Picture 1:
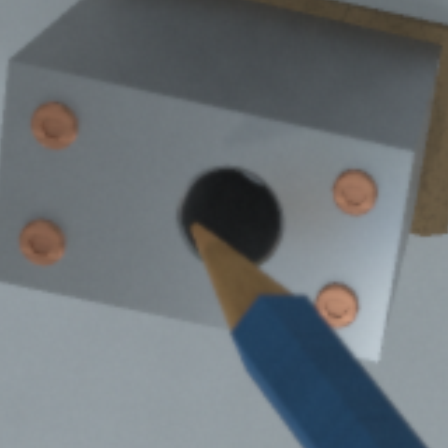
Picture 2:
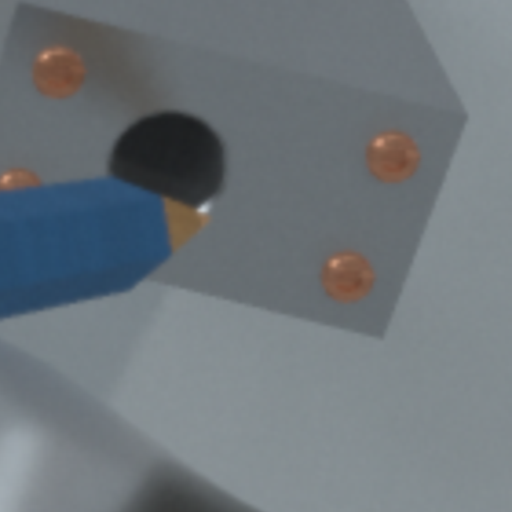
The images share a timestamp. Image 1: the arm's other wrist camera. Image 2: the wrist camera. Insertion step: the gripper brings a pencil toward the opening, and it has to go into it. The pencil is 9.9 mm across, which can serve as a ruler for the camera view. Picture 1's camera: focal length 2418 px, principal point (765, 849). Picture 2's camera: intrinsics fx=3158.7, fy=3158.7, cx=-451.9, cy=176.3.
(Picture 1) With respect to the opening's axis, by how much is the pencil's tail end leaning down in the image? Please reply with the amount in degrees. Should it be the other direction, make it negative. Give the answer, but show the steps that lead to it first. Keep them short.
Leading end at (195, 228)
30 mm back along its center line: (307, 374)
If it were straight, that would be at (153, 302)
The difference has a component of 88.0 px down in the image
At about 10.33 px/mm, that's 88.0 / 10.33 = 8.5 mm
Its tail end leans asin(8.5 / 30) = 16° that way, so its leading end points up in the image
Answer: +16
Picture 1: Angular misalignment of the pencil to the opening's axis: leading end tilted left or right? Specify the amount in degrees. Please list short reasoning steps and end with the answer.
Leading end at (195, 228)
30 mm back along its center line: (307, 374)
If it were straight, that would be at (153, 302)
The difference has a component of 139.7 px right
At about 10.49 px/mm, that's 139.7 / 10.49 = 13.3 mm
Its tail end leans asin(13.3 / 30) = 26° that way, so its leading end points left
Answer: left, 26°
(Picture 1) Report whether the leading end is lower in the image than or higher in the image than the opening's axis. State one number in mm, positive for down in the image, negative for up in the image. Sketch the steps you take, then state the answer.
Leading end at (195, 228), opening at (230, 219)
Gap along the axis ≈ 9.1 mm
Pushed straight in, it lands at (207, 208)
Its miss has a component of 11.4 px up in the image
Scale that way ≈ 9.35 px/mm
Offset = 11.4 / 9.35 = 1.2 mm
Answer: -1.2
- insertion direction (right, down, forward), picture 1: [-0.07, -0.46, 0.89]
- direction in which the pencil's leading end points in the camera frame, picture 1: [-0.51, -0.63, 0.59]
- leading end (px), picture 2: (204, 218)
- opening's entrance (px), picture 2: (168, 167)
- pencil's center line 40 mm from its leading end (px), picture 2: (41, 247)
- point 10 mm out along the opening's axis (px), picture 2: (180, 209)
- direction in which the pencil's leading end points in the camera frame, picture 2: [0.51, -0.05, 0.86]
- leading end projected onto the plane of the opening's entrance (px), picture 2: (193, 180)
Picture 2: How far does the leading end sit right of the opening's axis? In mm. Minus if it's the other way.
+1.9
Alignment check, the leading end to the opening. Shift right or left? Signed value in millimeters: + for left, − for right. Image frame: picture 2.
+1.9
